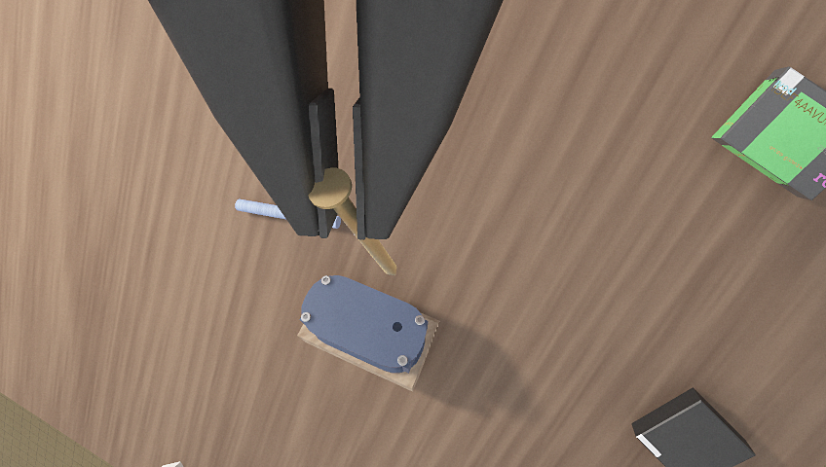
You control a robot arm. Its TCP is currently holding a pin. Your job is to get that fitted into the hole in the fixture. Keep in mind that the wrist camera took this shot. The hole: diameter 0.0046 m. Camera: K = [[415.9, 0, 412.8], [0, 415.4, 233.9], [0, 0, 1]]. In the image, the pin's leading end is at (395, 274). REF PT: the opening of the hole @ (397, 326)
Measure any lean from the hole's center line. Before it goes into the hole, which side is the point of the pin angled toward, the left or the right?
It's angled toward the right.
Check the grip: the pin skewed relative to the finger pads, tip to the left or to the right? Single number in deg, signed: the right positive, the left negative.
12
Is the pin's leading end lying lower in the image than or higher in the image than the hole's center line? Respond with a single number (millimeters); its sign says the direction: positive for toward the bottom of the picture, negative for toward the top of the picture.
-3.2
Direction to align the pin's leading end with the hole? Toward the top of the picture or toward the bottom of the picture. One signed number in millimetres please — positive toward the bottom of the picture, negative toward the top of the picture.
3.2
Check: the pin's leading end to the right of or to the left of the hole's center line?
Right
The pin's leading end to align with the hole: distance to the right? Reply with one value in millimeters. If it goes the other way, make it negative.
-1.9
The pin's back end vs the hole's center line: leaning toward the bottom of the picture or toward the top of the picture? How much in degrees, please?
1° down
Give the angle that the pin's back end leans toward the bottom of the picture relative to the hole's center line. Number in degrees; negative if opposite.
1
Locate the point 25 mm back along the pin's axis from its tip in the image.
(373, 246)
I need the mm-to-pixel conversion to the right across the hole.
2.1
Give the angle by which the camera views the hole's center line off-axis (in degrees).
13
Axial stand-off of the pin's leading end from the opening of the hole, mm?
Unclear when looking along the axis: about 58 to 79 mm. A look from the side would help.
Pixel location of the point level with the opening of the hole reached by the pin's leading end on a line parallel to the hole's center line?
(401, 320)
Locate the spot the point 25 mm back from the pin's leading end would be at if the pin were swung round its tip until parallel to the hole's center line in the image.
(390, 244)
